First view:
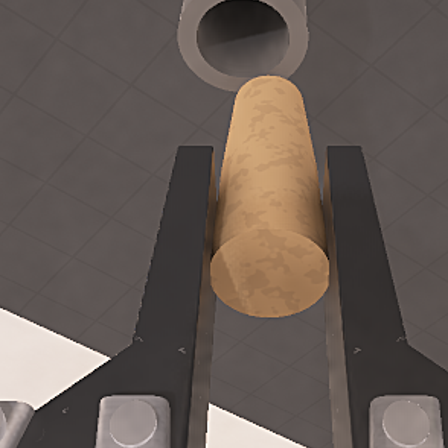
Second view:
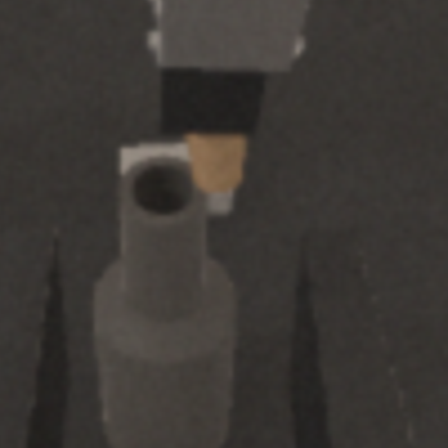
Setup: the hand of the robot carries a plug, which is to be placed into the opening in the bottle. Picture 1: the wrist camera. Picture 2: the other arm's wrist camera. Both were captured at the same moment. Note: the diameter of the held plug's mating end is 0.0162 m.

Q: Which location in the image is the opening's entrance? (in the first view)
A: (243, 39)

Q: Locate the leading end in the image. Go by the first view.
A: (269, 105)

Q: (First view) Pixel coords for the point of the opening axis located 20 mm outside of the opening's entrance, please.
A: (239, 102)

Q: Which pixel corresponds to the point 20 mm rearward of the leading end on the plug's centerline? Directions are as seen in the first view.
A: (269, 166)

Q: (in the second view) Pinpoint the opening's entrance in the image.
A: (163, 189)

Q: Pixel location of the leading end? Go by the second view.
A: (217, 174)

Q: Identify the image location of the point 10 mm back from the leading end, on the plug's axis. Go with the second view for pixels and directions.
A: (215, 149)

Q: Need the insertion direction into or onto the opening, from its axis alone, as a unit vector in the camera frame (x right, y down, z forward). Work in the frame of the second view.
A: [0.00, 0.67, 0.74]

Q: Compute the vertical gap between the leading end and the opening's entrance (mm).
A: 0.6 mm

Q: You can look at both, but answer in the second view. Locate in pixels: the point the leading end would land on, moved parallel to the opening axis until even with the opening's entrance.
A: (217, 175)

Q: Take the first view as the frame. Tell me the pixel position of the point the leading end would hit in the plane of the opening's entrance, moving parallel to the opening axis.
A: (269, 103)

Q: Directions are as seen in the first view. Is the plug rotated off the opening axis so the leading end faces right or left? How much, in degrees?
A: left, 0.1°

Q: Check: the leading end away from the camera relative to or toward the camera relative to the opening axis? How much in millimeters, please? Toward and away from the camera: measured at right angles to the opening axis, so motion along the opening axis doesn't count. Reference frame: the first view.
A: away, 14.5 mm

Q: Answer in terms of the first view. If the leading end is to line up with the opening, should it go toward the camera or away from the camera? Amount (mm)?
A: toward, 14.5 mm

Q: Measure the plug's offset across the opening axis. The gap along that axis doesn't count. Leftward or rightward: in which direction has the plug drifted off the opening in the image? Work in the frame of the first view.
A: Rightward

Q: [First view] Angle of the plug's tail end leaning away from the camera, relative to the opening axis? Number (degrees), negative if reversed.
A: -4.1

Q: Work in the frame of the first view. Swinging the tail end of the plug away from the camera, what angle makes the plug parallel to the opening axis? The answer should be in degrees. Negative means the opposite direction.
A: +4.1

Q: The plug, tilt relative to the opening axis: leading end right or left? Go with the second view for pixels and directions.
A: right

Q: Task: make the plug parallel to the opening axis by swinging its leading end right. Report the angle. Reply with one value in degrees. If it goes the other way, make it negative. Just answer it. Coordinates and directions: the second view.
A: -4.1
